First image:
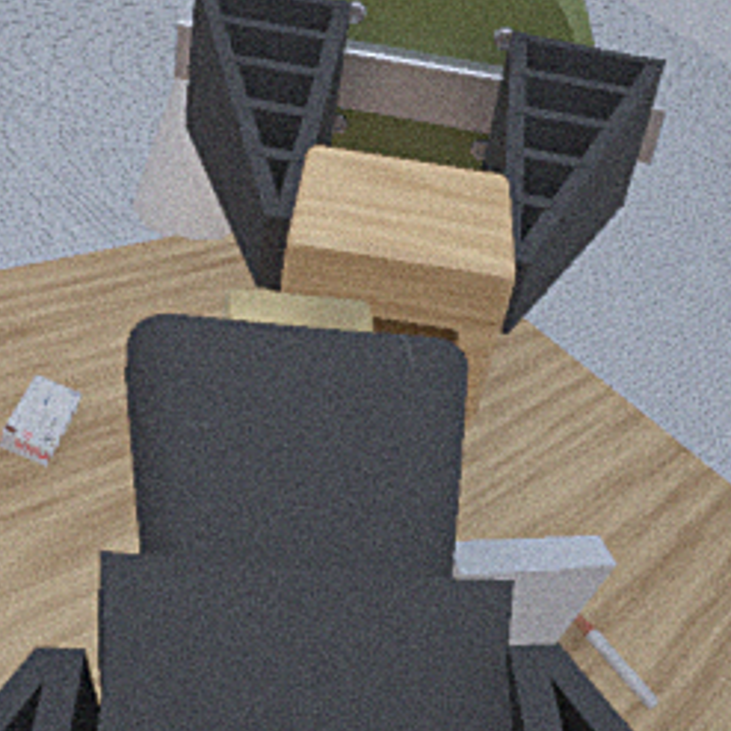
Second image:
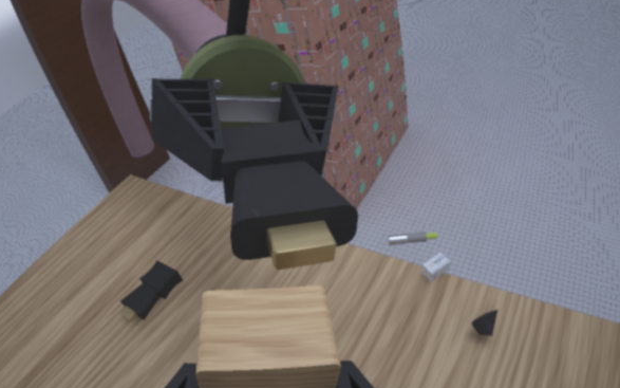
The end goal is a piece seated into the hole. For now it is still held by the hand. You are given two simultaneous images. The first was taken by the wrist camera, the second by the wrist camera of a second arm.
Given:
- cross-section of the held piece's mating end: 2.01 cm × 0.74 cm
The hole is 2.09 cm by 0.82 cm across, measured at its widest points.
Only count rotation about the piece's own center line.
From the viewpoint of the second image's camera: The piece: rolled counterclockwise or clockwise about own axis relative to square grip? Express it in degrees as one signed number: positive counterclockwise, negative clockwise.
8
